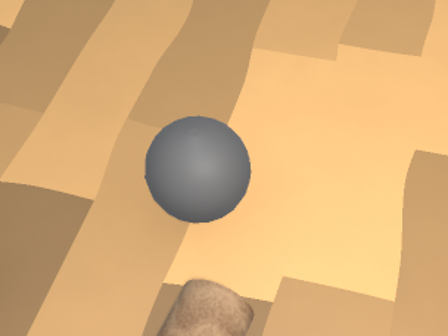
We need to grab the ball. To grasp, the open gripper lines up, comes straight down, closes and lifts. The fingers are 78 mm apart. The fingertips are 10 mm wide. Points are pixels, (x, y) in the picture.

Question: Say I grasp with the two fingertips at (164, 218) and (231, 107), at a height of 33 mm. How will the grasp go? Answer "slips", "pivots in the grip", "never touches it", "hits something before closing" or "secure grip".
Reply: secure grip
